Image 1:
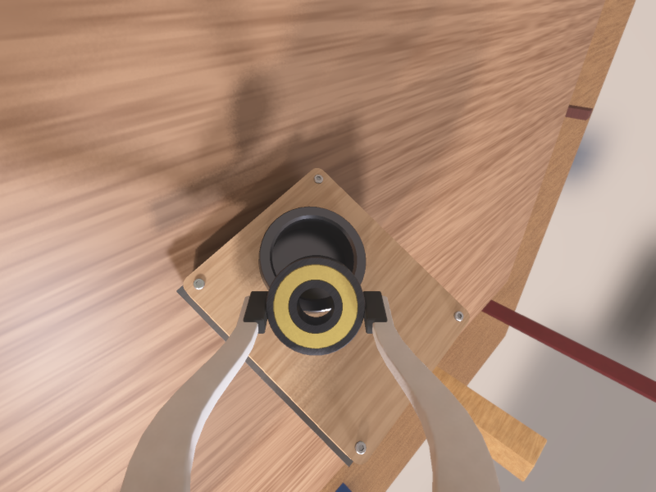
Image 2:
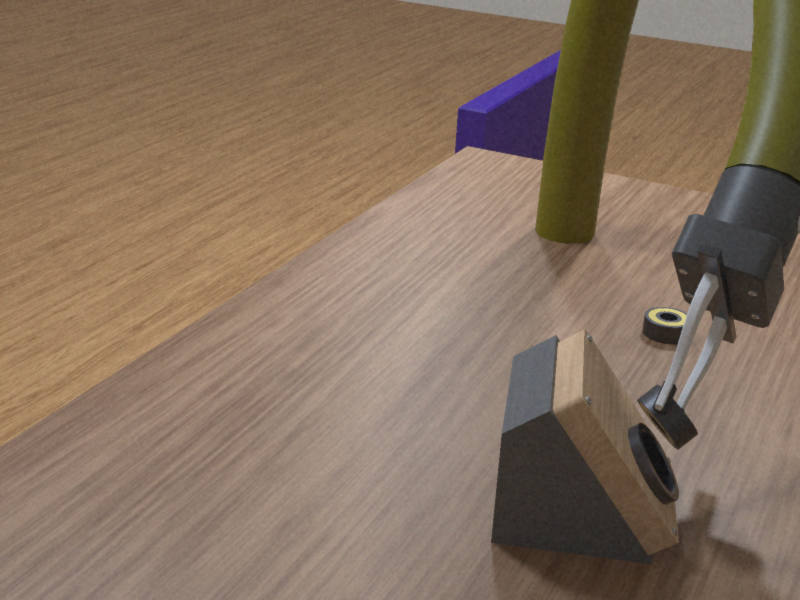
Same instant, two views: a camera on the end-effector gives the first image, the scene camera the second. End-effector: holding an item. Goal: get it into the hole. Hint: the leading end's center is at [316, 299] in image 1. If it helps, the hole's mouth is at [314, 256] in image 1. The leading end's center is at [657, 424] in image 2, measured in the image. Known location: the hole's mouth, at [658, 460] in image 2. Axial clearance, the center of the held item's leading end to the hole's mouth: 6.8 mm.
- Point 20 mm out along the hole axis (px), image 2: [692, 446]
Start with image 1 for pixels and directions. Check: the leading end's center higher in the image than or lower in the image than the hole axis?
Lower
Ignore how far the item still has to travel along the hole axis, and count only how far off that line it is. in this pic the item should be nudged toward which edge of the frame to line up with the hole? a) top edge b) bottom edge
a
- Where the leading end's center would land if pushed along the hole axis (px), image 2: [646, 429]
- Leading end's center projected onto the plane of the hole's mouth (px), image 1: [312, 302]
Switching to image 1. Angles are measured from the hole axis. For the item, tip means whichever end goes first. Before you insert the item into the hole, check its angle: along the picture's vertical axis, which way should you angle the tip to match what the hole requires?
Down
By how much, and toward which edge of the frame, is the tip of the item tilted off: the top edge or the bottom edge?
18° toward the top edge
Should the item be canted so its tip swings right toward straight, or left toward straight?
Left
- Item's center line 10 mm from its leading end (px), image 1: [315, 304]
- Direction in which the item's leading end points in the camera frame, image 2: [-0.79, 0.62, 0.01]
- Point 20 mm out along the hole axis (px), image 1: [325, 243]
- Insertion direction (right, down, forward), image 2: [-0.82, 0.45, 0.35]
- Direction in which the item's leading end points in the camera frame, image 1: [0.00, -0.03, 1.00]
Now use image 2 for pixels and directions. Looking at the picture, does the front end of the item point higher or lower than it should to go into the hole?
lower
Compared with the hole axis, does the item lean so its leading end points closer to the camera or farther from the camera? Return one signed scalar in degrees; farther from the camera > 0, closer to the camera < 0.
-17
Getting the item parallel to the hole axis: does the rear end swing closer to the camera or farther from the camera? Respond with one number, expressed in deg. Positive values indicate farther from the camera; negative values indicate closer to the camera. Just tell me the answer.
-17
